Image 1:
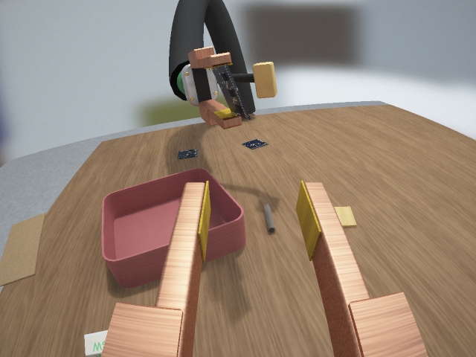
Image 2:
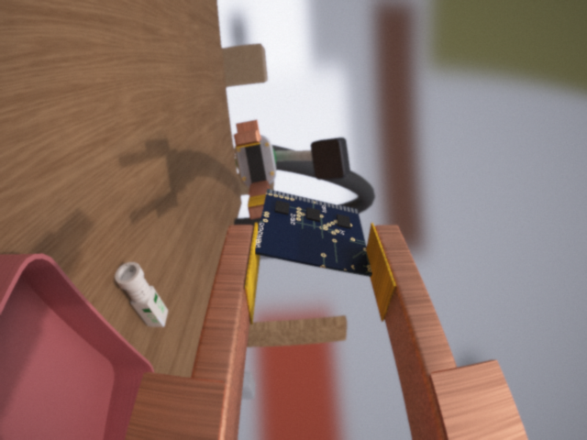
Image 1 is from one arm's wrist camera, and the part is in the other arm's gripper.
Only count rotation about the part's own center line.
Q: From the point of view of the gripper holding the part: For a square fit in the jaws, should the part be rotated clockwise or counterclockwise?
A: Counterclockwise
